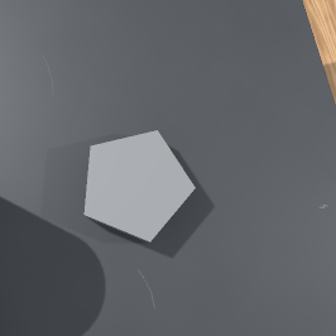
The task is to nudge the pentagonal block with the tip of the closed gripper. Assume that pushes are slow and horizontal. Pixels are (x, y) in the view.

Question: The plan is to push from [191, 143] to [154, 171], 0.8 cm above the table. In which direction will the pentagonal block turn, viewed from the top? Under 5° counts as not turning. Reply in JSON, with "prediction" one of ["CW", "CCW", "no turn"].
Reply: {"prediction": "no turn"}
